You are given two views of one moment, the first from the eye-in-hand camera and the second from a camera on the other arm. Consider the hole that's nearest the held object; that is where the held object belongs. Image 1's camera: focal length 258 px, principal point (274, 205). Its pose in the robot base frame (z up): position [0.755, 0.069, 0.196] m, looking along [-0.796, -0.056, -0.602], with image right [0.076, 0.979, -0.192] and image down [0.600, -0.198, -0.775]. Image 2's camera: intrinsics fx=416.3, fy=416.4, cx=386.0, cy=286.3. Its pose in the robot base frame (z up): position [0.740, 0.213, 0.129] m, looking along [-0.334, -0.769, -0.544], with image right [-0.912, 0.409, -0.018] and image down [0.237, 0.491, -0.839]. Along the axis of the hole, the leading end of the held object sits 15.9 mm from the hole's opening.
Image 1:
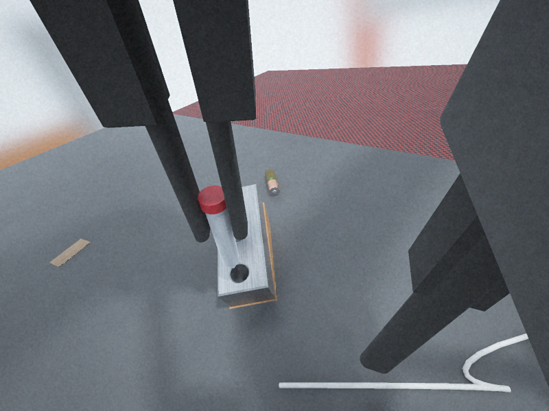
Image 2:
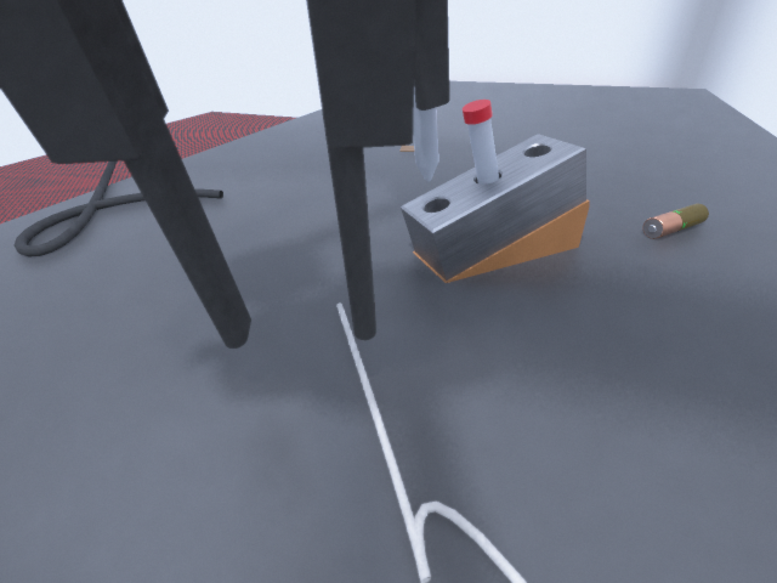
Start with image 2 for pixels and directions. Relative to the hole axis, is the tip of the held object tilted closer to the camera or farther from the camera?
Farther

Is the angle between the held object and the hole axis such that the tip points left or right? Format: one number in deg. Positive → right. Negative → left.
-10

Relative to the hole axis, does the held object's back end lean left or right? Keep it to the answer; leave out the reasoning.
Right
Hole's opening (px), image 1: (239, 272)
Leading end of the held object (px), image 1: (233, 266)
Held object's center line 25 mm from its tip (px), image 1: (227, 247)
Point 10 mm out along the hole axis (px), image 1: (235, 268)
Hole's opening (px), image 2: (436, 204)
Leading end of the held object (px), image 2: (428, 180)
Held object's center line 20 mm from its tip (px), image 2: (426, 145)
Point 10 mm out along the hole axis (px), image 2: (432, 188)
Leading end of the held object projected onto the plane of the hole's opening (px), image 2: (434, 204)
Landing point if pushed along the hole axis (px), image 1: (239, 273)

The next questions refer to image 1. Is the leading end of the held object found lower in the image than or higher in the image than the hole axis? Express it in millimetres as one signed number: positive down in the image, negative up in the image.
1
